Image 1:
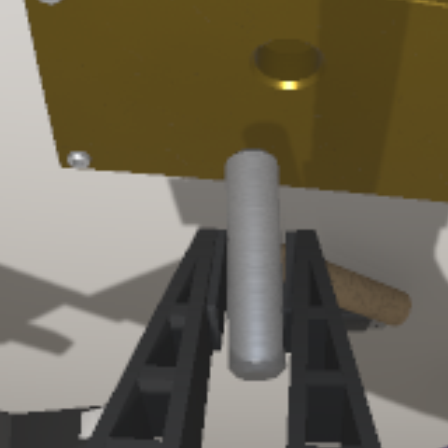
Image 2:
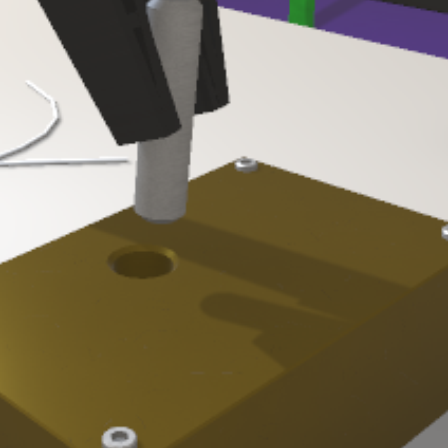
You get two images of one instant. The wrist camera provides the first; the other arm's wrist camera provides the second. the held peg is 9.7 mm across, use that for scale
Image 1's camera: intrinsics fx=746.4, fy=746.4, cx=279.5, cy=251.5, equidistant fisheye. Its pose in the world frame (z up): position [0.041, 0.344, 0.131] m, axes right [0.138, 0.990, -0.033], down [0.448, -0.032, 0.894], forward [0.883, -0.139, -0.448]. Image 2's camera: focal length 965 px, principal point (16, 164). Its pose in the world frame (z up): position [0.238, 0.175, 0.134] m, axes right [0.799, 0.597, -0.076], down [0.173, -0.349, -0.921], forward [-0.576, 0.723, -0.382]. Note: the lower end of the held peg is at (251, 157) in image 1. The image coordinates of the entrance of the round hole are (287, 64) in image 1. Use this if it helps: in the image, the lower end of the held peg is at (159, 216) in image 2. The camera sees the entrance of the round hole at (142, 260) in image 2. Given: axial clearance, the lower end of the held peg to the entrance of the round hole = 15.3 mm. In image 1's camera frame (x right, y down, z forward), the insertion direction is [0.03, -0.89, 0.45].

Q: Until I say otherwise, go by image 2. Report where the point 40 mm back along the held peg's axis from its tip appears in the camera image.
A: (174, 8)
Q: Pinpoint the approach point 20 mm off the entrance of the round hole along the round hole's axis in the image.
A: (140, 171)
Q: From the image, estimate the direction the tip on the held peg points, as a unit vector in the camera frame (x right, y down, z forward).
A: [-0.01, 0.93, 0.37]
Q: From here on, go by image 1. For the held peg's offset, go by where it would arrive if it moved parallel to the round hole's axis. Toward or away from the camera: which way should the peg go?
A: Toward the camera
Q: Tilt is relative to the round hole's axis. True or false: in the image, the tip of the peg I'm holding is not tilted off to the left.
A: False
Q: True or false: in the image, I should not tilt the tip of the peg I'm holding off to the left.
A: True
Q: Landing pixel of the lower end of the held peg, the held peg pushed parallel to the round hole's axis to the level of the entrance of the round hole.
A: (255, 94)
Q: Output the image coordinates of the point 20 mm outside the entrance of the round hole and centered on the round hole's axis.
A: (284, 151)
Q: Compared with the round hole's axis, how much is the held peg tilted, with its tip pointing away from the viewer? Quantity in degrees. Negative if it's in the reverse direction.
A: -3
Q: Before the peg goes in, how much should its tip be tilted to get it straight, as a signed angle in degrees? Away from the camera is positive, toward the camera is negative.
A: +3°
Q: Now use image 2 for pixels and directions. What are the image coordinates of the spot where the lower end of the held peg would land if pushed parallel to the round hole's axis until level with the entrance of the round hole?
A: (160, 286)
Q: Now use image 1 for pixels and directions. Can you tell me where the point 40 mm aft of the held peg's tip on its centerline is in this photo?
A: (257, 364)
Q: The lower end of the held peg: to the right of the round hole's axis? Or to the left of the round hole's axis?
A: left
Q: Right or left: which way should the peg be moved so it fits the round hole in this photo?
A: right
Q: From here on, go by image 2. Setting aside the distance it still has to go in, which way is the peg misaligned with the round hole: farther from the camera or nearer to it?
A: Nearer
